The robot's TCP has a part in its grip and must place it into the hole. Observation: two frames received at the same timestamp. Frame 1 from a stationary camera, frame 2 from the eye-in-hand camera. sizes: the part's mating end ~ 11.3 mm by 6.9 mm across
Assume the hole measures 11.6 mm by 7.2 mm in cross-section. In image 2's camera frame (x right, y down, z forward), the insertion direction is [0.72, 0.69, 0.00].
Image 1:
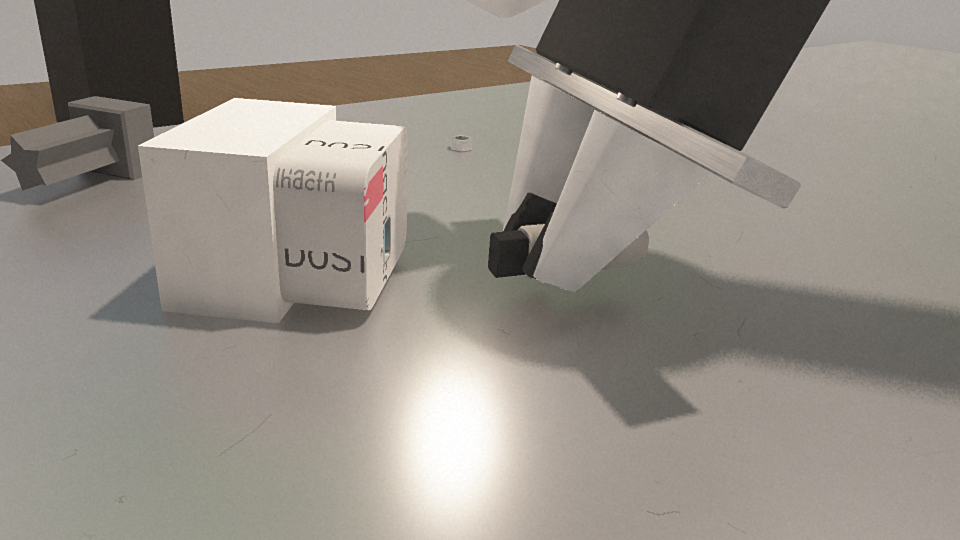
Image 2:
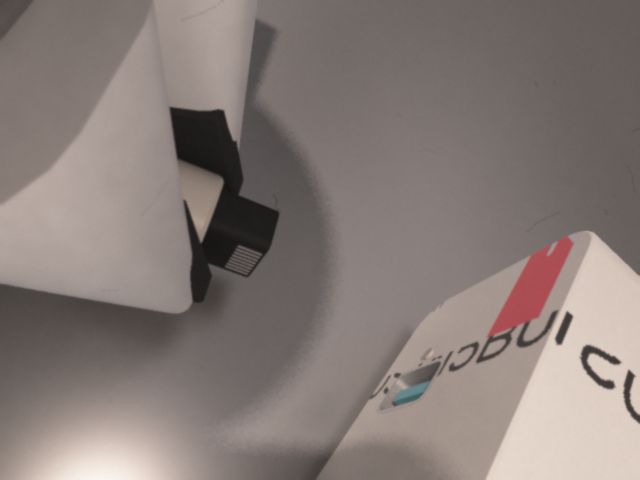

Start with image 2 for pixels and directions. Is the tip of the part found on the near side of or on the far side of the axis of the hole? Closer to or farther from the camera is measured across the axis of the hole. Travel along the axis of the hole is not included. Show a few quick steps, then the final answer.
Image 2: tip at (263, 245), hole at (409, 386)
Image 1: tip at (493, 255), hole at (387, 239)
Let g be the gap along the axis, d the offset away from image 2's camera, and s the offset downward in image 2
s ≈ -0.1 mm
In image 2 it looks 28.3 mm out along the axis: 0.95 g + 0.31 d = 28.3
In image 1 it looks 1.6 mm across the axis (down is positive): 0.99 d + 0.13 s = 1.6
Solving: g = 29.3 mm, d = 1.6 mm
=> far side

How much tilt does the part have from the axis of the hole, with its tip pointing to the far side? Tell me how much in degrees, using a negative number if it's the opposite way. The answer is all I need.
14

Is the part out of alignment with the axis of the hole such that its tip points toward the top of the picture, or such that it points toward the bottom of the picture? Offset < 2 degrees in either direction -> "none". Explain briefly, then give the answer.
Tip at (263, 245)
10 mm back along its center line: (198, 221)
If it were straight, that would be at (214, 198)
The difference has a component of 26.8 px toward the bottom of the picture
At about 6.96 px/mm, that's 26.8 / 6.96 = 3.9 mm
Its tail end leans asin(3.9 / 10) = 23° that way, so its tip points toward the top of the picture
=> up
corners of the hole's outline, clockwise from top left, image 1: (390, 215), (390, 253), (384, 264), (384, 224)
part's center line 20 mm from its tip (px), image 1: (560, 248)
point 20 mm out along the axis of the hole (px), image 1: (459, 246)
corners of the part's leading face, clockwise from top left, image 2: (281, 208), (270, 249), (246, 280), (257, 243)
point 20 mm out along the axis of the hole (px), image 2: (308, 290)
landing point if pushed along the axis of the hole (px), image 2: (407, 383)
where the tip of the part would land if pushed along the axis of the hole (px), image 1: (386, 245)

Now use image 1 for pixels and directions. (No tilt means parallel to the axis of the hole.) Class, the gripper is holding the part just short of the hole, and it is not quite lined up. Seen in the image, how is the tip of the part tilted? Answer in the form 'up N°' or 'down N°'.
down 10°

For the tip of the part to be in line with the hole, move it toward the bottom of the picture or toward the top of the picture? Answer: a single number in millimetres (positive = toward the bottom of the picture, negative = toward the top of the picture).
-1.6

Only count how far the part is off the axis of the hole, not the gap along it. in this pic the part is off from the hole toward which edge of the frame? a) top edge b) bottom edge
b
